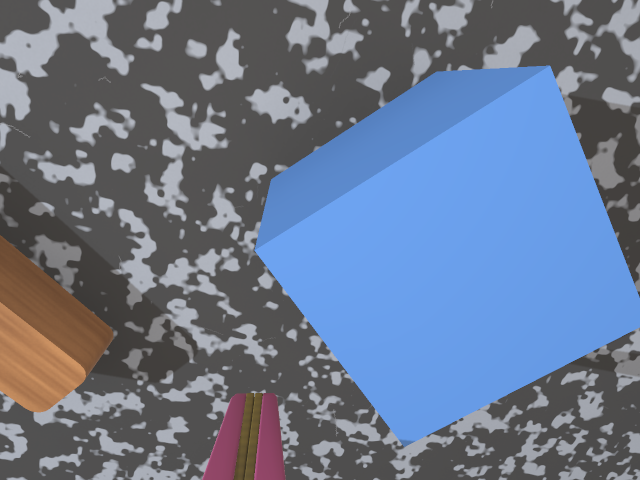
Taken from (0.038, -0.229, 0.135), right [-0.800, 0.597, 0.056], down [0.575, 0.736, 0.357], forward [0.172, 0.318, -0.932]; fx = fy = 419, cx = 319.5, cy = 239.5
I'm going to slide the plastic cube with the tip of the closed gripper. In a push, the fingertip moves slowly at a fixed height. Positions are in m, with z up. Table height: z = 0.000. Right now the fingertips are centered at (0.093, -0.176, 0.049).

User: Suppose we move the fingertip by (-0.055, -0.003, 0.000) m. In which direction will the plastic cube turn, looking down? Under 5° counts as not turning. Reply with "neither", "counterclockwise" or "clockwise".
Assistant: neither

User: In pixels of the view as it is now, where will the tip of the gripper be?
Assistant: (430, 267)

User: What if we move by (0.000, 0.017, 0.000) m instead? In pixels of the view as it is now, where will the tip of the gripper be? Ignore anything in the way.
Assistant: (295, 437)

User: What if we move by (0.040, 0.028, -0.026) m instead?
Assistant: (223, 453)

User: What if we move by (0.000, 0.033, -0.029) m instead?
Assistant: (324, 397)
